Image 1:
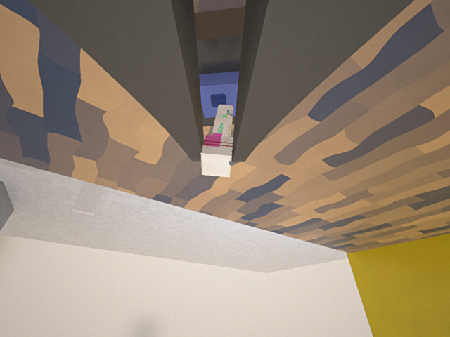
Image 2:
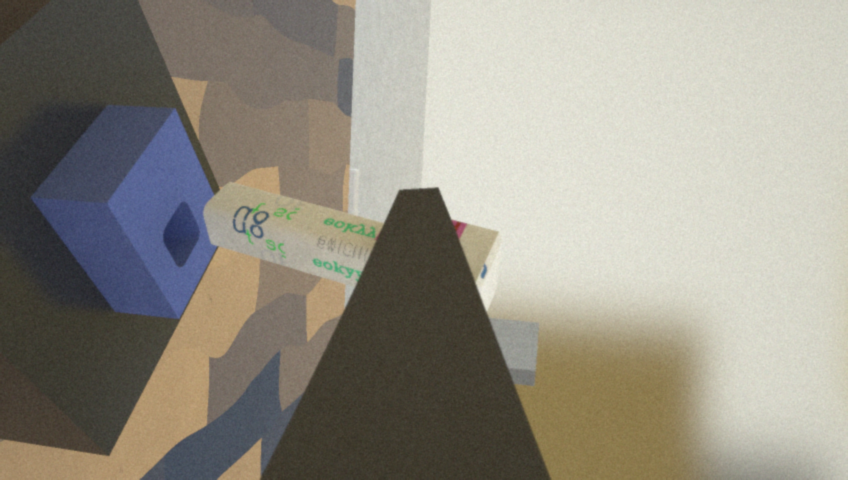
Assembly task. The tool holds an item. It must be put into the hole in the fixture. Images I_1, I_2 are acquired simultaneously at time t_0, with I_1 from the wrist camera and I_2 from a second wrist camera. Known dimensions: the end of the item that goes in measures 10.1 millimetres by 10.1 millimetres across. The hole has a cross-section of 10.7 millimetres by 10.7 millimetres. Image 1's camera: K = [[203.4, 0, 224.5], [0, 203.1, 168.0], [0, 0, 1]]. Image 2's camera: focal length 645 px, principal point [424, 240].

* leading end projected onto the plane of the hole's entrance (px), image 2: [178, 209]
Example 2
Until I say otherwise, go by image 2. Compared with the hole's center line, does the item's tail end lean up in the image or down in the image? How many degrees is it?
down, 10°
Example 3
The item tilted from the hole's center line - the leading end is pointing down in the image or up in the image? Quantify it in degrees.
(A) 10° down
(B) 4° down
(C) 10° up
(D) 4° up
C
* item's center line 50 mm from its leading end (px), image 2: [468, 283]
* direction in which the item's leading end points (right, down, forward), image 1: [0.09, -0.69, 0.72]
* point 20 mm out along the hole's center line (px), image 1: [217, 120]
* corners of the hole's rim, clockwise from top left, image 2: [184, 196], [202, 233], [180, 272], [159, 236]
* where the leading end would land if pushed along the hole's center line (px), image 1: [225, 103]
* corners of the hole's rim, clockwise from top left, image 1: [209, 94], [225, 93], [227, 106], [212, 107]
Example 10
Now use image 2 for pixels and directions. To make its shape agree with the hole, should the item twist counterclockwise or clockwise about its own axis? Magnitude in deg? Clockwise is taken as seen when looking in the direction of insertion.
counterclockwise, 8°
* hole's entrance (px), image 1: [218, 100]
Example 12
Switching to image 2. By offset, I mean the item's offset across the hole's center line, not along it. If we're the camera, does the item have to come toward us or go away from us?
away from us
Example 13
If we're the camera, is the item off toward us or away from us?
toward us
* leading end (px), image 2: [222, 213]
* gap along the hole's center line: 9.3 mm
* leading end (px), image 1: [225, 111]
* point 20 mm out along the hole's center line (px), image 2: [276, 242]
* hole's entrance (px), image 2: [182, 234]
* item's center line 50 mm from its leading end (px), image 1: [216, 161]
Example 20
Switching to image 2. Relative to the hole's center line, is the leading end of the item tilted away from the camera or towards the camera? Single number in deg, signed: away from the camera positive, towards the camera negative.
5
